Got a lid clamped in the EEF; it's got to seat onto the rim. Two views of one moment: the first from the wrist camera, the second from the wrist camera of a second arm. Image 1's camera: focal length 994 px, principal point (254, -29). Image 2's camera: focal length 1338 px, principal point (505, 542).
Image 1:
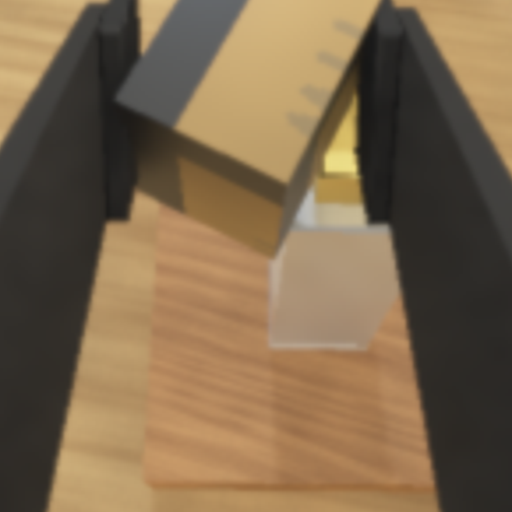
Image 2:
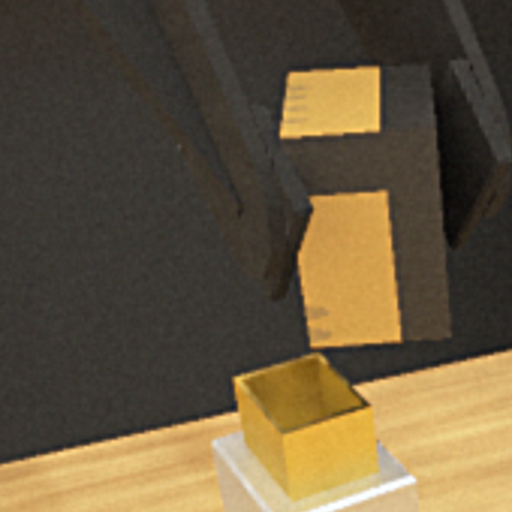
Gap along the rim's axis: 5.8 mm
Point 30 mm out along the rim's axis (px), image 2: (270, 176)
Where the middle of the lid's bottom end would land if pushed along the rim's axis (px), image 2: (384, 340)
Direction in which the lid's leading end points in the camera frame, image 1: [-0.02, 0.51, 0.86]
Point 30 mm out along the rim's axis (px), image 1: (394, 12)
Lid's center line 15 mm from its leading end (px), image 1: (249, 99)
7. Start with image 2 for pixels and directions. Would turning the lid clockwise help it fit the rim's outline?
No.
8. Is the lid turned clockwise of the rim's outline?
Yes.
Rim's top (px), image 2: (301, 391)
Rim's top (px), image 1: (365, 118)
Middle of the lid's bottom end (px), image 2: (380, 303)
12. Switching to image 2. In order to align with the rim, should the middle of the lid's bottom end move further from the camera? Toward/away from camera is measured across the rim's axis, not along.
No
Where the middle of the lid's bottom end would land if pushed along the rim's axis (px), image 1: (247, 162)
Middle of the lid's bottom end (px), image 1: (247, 146)
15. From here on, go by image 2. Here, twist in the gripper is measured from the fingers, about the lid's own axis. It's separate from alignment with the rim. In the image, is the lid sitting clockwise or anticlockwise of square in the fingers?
clockwise
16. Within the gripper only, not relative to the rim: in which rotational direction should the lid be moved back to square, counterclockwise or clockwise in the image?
Counterclockwise
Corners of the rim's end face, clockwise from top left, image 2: (233, 378), (319, 352), (372, 406), (282, 435)
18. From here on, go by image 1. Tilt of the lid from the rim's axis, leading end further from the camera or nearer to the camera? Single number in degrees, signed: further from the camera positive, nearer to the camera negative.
0
